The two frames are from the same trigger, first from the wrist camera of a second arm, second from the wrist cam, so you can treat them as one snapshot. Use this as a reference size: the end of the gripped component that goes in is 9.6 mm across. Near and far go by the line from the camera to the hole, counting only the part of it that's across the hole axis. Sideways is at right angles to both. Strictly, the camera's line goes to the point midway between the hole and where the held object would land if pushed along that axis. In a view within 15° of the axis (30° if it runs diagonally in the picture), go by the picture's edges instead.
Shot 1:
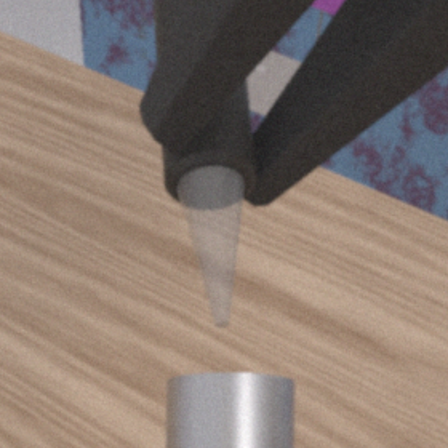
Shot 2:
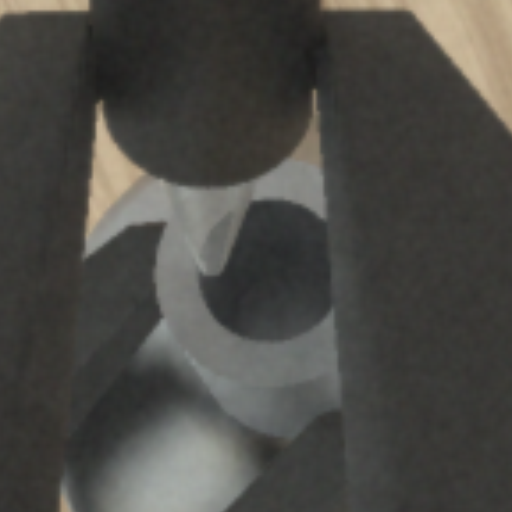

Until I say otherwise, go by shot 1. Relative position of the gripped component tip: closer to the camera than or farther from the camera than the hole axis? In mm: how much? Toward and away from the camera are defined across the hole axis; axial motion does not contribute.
closer, 4 mm

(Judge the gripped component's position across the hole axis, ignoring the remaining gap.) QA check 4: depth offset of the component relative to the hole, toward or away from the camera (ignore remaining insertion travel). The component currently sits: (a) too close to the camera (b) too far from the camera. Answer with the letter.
a

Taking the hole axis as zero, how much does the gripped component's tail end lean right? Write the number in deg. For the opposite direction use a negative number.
-5

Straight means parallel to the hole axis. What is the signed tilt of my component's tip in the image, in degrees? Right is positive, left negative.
5°

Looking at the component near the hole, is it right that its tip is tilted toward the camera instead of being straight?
Yes

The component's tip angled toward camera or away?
toward
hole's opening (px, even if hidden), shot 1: (230, 382)
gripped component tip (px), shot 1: (221, 324)
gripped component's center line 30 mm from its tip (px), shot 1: (206, 137)
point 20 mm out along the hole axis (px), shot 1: (231, 241)
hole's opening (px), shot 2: (270, 269)
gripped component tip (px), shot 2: (211, 263)
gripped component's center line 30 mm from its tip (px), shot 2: (206, 25)
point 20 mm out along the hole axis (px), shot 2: (240, 190)
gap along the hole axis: 7 mm
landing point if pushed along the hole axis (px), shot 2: (224, 289)
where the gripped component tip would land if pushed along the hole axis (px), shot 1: (221, 378)
